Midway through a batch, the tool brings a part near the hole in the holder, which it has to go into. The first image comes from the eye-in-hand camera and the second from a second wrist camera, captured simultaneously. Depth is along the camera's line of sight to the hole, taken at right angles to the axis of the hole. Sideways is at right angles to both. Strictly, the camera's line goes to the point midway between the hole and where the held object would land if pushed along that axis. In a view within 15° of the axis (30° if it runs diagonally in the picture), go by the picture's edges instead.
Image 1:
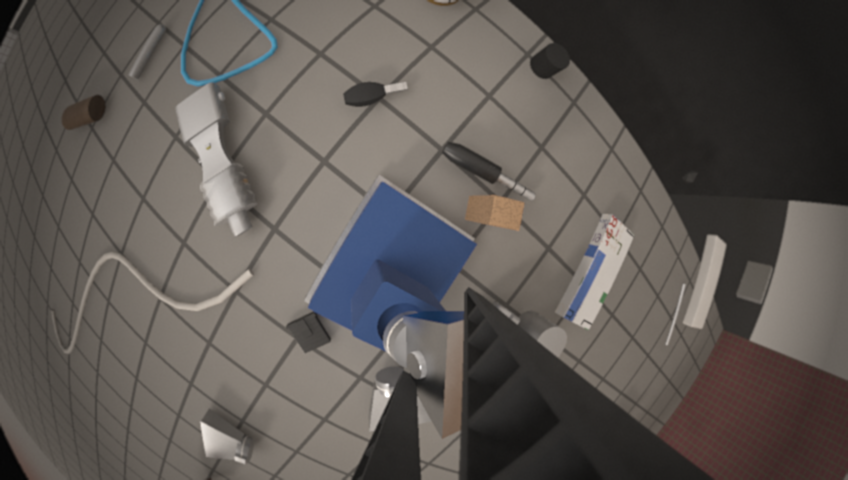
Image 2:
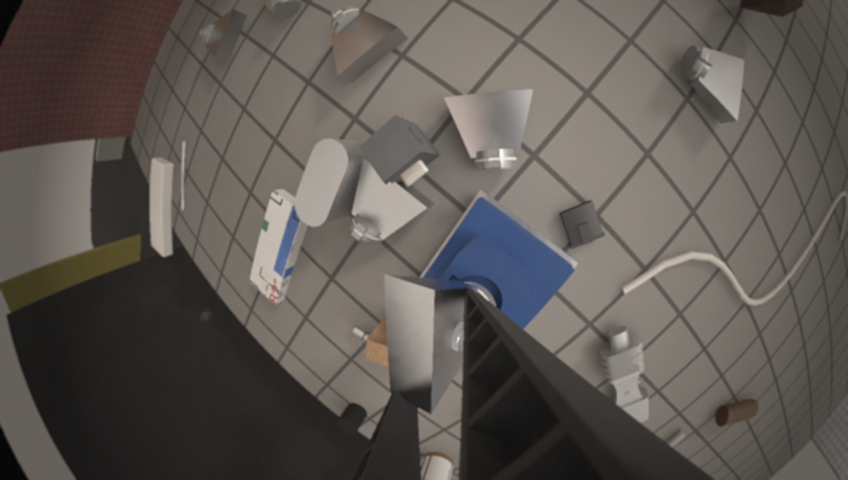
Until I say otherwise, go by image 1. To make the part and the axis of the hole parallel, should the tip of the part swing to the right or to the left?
right

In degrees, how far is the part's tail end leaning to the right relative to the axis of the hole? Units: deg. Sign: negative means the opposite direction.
18

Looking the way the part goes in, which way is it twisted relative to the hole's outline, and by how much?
Counterclockwise, 32°

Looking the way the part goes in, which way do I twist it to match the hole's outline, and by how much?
Clockwise, 32°
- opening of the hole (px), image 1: (402, 326)
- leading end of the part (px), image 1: (405, 334)
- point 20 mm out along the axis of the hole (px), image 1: (411, 349)
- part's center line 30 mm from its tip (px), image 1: (449, 367)
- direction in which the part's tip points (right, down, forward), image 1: [-0.58, -0.13, 0.80]
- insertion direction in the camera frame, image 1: [-0.29, -0.16, 0.94]
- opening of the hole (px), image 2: (476, 300)
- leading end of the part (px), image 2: (473, 306)
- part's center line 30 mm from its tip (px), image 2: (427, 338)
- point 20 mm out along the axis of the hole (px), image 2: (466, 320)
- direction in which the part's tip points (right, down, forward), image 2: [0.58, -0.16, 0.80]
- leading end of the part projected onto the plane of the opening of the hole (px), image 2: (476, 299)
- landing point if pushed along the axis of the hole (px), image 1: (402, 326)
